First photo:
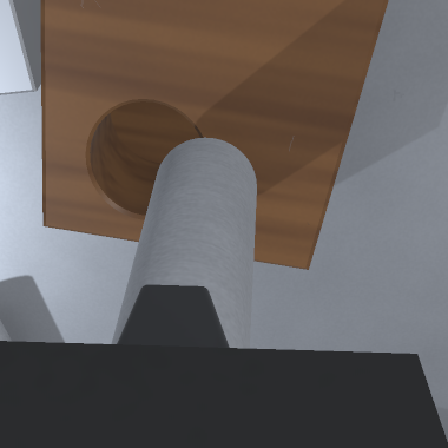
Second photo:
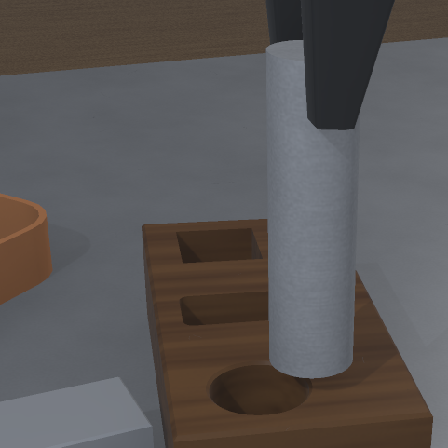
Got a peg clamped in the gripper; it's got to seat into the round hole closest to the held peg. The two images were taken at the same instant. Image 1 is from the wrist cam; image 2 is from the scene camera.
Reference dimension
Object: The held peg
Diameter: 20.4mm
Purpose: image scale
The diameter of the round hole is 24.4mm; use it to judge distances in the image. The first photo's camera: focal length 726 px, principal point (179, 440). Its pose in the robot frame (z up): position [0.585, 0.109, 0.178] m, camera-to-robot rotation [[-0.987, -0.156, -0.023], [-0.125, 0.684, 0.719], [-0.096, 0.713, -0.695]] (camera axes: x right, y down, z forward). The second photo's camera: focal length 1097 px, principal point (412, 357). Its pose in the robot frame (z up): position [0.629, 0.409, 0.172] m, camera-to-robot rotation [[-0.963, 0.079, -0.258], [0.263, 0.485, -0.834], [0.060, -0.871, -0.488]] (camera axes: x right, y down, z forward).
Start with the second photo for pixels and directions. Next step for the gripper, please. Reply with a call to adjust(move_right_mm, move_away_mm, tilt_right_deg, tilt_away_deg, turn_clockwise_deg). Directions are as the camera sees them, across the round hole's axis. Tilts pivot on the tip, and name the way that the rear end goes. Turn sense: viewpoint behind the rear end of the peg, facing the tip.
adjust(-12.6, -2.3, 0, -1, 0)
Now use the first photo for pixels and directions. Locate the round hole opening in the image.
(147, 163)
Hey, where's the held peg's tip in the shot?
(206, 188)
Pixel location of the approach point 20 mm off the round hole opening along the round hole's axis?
(133, 211)
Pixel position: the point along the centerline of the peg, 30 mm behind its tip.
(193, 267)
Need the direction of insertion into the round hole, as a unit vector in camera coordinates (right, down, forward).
[0.10, -0.71, 0.69]
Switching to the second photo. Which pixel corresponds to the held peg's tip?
(311, 357)
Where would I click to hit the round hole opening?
(259, 386)
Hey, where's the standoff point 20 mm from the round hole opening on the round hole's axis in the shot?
(258, 314)
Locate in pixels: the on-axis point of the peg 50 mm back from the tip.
(313, 161)
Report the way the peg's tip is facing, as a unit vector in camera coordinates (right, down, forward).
[-0.05, 0.88, 0.47]
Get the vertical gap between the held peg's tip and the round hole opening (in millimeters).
6.9 mm
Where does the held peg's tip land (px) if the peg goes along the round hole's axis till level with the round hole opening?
(310, 382)
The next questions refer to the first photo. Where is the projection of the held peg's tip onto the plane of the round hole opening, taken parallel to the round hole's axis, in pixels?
(208, 172)
